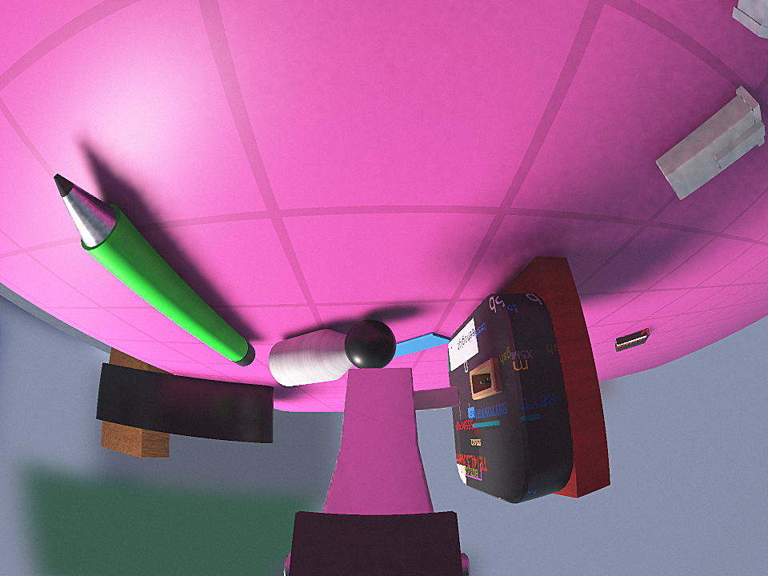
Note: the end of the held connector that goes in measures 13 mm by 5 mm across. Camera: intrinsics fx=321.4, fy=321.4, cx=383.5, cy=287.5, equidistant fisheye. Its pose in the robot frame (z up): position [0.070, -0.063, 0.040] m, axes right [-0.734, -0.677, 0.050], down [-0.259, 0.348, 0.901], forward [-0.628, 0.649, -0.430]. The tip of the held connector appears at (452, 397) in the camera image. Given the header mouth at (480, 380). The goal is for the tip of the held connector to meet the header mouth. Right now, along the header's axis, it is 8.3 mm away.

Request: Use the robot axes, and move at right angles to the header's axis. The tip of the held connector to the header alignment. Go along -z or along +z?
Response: -z
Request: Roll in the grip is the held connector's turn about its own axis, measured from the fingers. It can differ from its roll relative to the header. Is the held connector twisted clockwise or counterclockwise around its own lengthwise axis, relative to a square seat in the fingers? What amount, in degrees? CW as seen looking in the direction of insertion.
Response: clockwise, 29°
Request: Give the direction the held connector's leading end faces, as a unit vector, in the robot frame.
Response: [-0.78, -0.62, -0.04]
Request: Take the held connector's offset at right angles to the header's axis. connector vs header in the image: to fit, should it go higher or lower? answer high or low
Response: high
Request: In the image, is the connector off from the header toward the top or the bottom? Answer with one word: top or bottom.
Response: bottom
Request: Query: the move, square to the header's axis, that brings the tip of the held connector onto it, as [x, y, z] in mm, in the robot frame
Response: [0.7, -1.0, -3.8]
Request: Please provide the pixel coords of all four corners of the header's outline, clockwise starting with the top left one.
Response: (471, 375), (488, 365), (491, 387), (473, 394)
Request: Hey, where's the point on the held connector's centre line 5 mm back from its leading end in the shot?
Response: (434, 400)
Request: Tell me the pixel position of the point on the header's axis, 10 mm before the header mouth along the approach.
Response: (445, 383)
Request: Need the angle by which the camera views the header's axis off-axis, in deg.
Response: 68°
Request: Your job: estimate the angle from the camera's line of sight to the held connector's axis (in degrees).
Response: 73°
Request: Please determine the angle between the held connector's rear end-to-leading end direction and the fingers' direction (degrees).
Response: 84°
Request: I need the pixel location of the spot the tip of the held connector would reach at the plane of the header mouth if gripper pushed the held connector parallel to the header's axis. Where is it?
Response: (480, 394)
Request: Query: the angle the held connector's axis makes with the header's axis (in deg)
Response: 2°
